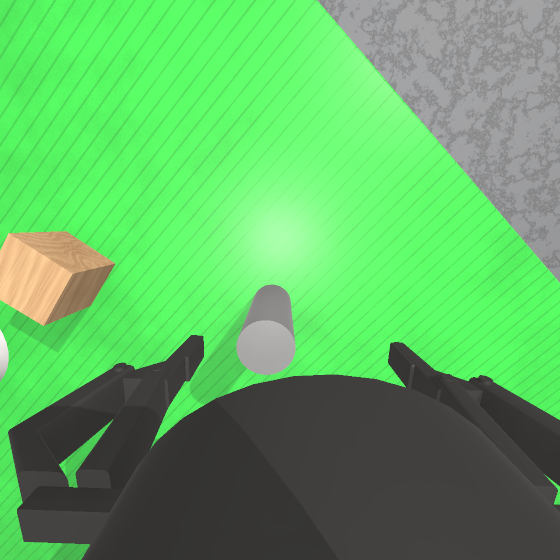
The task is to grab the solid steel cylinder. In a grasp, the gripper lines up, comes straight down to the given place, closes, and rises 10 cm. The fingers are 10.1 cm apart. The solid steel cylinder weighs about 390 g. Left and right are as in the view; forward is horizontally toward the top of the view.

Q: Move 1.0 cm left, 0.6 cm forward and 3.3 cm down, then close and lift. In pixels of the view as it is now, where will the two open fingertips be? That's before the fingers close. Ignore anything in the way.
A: [203, 315] and [354, 320]

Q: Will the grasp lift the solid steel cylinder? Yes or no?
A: Yes
